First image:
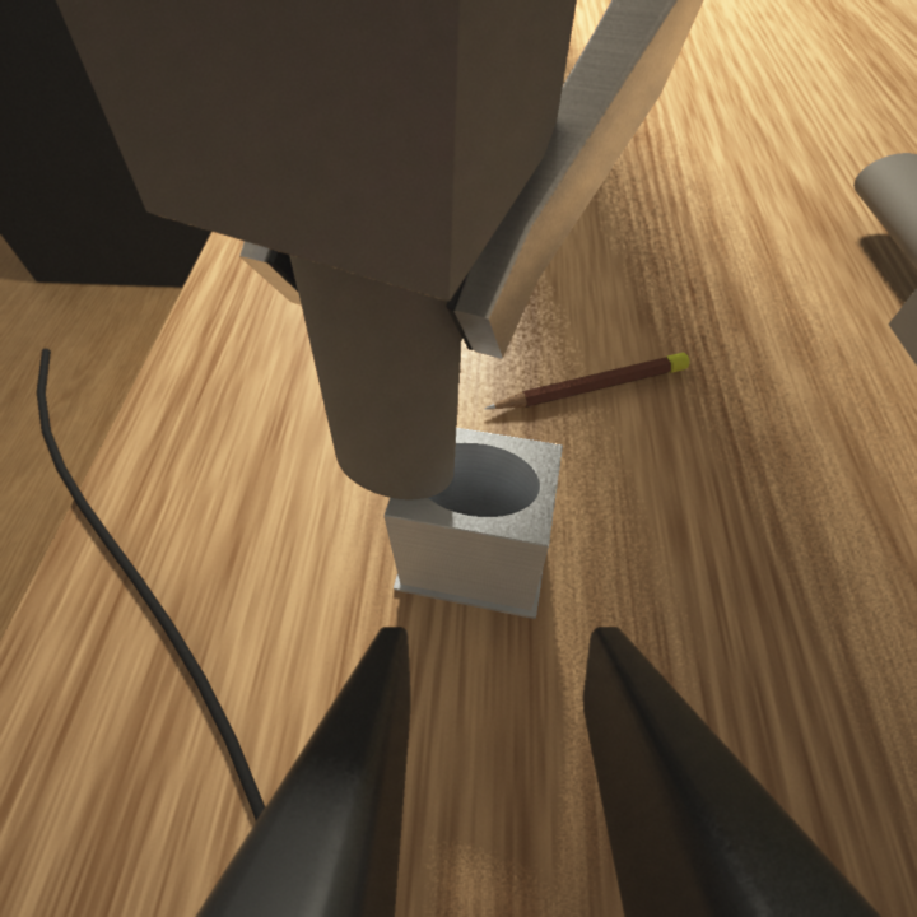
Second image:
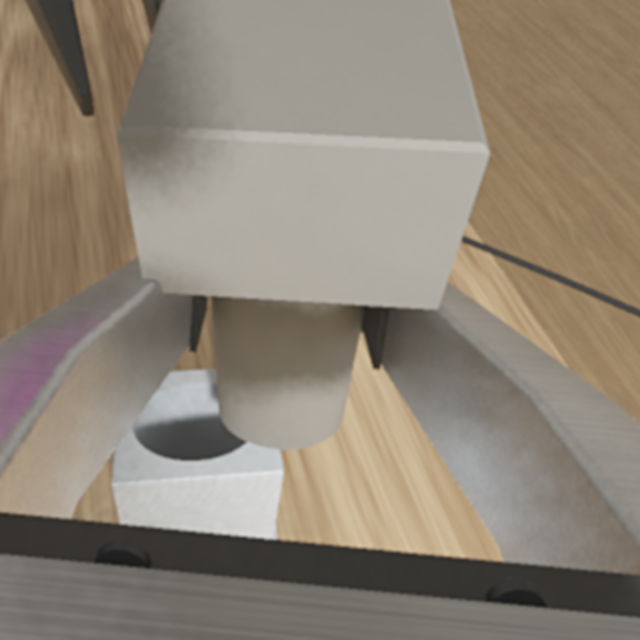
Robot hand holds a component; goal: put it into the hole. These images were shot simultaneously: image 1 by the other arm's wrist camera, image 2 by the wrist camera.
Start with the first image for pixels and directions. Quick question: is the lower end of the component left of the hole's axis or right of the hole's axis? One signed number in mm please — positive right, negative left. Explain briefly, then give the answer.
Tip at (394, 460), hole at (476, 478)
Gap along the axis ≈ 2.6 mm
Pushed straight in, it lands at (395, 465)
Its miss has a component of 80.4 px left
Scale that way ≈ 3.28 px/mm
Offset = 80.4 / 3.28 = 24.5 mm
Final answer: -24.5

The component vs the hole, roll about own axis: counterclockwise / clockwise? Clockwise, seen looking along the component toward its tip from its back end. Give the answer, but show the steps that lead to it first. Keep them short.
Across its tip, its midline runs from (340, 440) to (451, 480)
Matched to the hole, that would run from (335, 448) to (454, 472)
So it's rolled about 10° clockwise
Final answer: clockwise

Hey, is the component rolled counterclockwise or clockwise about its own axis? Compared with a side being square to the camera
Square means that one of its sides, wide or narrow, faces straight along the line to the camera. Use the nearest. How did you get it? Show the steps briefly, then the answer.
Across its tip, its midline runs from (340, 440) to (451, 480)
Square to the camera, that would run from (332, 465) to (455, 455)
So it's rolled about 30° clockwise
Final answer: clockwise

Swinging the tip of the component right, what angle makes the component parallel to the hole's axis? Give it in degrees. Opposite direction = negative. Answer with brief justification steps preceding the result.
Tip at (394, 460)
50 mm back along its center line: (383, 335)
If it were straight, that would be at (372, 338)
The difference has a component of 11.1 px right
At about 4.33 px/mm, that's 11.1 / 4.33 = 2.6 mm
Its back end leans asin(2.6 / 50) = 3° that way, so its tip points left
Final answer: 3

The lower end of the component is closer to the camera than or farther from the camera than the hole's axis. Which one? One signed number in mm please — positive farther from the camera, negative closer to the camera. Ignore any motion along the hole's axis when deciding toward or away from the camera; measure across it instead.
7.1

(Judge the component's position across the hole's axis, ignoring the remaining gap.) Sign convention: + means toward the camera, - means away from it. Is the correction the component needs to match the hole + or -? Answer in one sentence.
The correction is +.

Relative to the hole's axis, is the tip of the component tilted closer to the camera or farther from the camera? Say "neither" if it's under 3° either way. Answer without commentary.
neither

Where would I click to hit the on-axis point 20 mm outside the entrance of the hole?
(478, 438)

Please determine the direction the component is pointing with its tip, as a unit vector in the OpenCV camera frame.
[-0.04, 0.59, 0.81]

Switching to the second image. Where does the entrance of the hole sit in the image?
(196, 420)

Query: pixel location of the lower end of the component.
(280, 409)

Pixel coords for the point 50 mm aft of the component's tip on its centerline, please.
(287, 309)

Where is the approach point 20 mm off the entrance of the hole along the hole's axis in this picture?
(195, 383)

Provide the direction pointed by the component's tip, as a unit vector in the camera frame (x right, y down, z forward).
[0.00, 0.69, 0.72]

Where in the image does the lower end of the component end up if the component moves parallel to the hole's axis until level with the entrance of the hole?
(280, 413)

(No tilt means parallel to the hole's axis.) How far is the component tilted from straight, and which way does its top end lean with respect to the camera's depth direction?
2 degrees, top end toward the camera

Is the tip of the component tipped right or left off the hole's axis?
right

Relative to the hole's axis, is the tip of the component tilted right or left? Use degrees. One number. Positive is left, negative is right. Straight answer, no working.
-2
